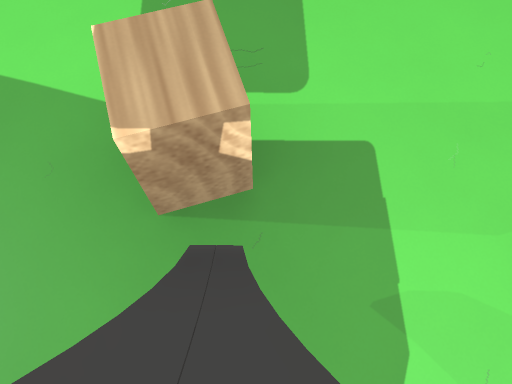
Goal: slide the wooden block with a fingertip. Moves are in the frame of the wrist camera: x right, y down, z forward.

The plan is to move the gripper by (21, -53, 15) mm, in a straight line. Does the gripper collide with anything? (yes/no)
yes

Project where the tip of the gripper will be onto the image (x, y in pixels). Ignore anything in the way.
(301, 44)

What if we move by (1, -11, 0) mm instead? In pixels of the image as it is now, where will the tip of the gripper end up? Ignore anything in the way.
(220, 207)

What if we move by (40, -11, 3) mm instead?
(387, 206)

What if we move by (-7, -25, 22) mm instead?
(199, 155)

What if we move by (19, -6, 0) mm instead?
(298, 228)
